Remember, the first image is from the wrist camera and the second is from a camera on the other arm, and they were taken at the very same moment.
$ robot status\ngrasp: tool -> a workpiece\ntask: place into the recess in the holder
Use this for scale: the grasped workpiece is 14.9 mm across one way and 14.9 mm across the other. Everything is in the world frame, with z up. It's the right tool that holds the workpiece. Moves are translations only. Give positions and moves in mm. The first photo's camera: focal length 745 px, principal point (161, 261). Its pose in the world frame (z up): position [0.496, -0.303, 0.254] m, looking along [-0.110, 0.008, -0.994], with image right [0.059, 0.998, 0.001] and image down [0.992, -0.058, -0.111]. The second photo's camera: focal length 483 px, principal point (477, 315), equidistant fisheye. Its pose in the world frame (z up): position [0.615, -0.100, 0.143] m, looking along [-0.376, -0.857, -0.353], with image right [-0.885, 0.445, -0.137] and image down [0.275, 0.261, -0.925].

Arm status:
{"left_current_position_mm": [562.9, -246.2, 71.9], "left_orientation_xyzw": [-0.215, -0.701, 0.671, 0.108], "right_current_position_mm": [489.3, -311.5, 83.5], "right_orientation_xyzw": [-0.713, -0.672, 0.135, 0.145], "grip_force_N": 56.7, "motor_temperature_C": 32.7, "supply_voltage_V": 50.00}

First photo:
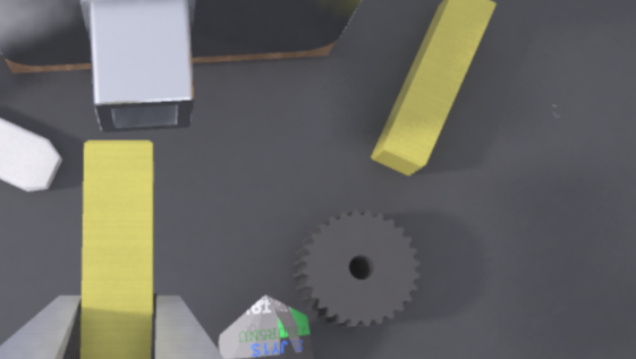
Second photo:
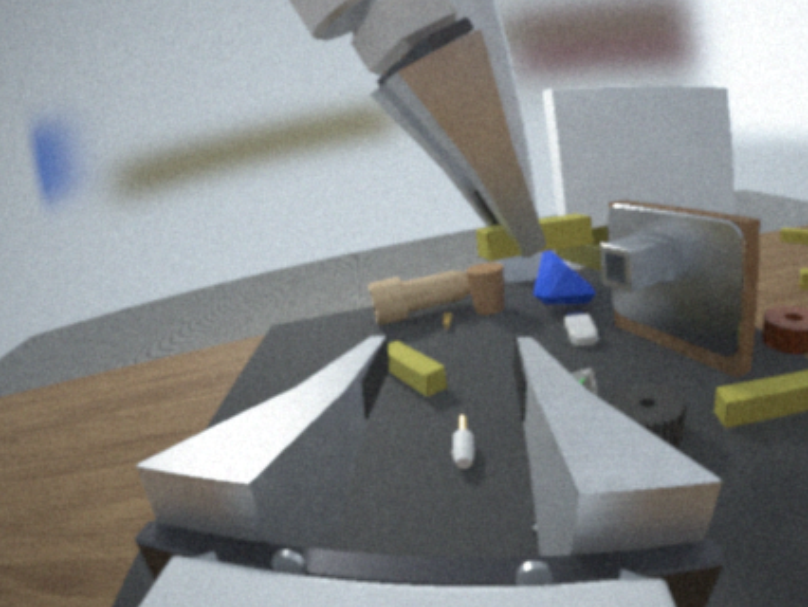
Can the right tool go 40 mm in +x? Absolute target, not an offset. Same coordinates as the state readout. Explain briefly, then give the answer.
Now at [489.3, -311.5, 83.5]
Move by [40.0, 0.0, 0.0]
x: 489.3 + 40.0 = 529.3
y: -311.5 + 0.0 = -311.5
z: 83.5 + 0.0 = 83.5
Final answer: [529.3, -311.5, 83.5]
